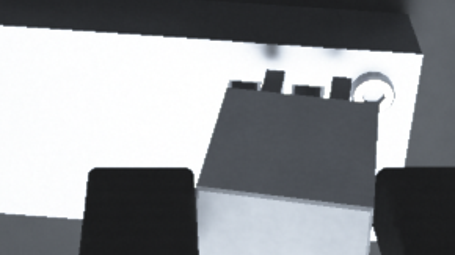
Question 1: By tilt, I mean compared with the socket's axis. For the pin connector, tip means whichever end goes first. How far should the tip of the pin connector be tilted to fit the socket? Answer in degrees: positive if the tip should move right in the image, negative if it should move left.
-9°

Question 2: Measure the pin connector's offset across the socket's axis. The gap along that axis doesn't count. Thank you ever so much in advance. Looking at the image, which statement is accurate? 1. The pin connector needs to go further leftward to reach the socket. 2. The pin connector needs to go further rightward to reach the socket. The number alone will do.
1

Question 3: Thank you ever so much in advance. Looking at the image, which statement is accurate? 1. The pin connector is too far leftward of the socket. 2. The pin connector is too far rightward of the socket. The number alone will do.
2

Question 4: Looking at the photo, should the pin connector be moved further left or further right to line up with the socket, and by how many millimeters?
Further left, 4.3 mm

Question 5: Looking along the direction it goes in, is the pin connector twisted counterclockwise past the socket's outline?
Yes.

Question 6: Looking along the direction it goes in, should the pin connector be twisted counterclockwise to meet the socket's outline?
No.

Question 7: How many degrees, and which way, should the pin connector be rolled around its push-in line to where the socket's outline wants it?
3° clockwise.

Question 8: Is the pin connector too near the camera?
Yes
